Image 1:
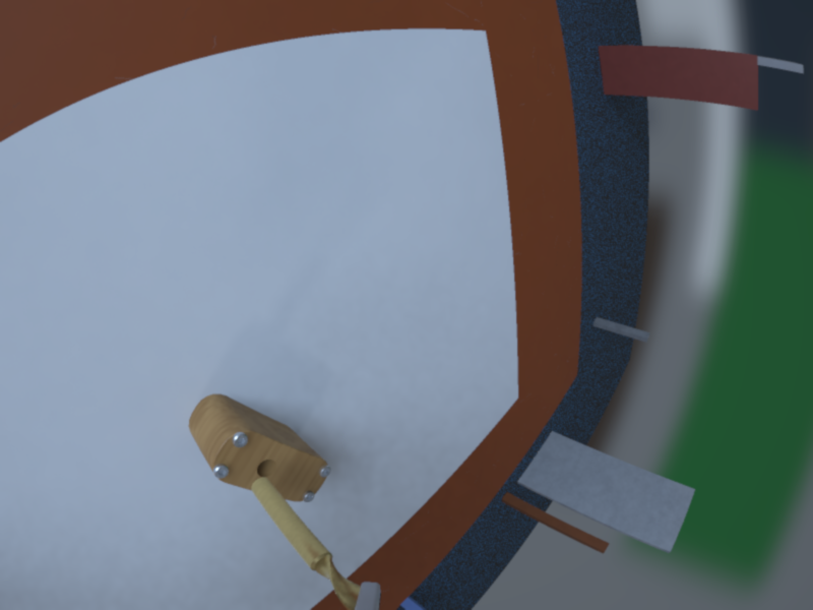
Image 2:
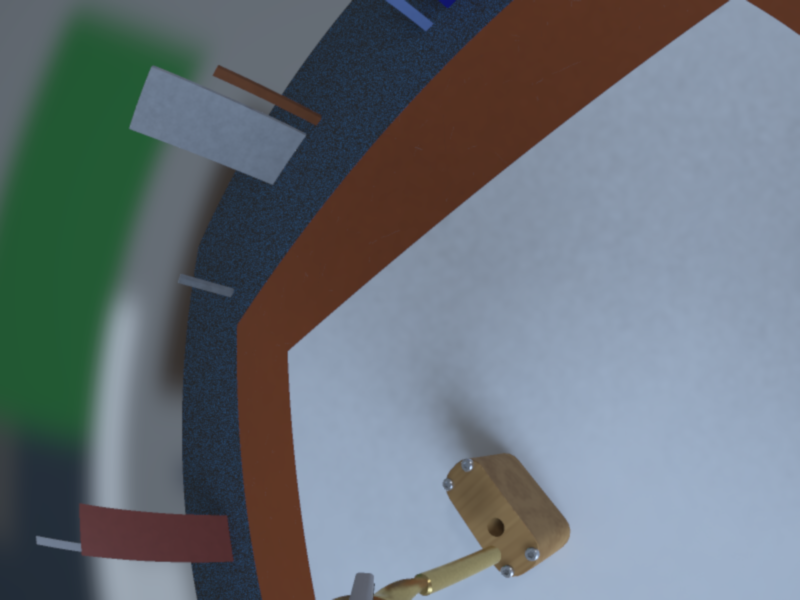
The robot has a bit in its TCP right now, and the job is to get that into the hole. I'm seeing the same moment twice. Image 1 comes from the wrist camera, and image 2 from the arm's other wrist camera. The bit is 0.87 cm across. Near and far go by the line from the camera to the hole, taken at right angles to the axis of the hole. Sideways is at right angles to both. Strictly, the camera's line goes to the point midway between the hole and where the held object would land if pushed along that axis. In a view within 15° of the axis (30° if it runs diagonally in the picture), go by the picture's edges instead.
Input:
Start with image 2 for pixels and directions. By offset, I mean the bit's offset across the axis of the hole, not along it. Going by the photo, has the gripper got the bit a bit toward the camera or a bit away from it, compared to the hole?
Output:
A bit toward the camera, 4 mm.
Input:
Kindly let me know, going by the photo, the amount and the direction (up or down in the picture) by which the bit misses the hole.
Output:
Down, 11 mm
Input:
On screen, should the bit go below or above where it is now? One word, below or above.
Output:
above
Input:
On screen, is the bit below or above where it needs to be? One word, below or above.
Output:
below
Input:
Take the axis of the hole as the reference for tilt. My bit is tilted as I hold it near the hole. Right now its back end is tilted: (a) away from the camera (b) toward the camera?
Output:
b
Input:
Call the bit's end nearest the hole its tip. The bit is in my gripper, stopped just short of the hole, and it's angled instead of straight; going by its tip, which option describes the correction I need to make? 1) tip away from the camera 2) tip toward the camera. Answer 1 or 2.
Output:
2
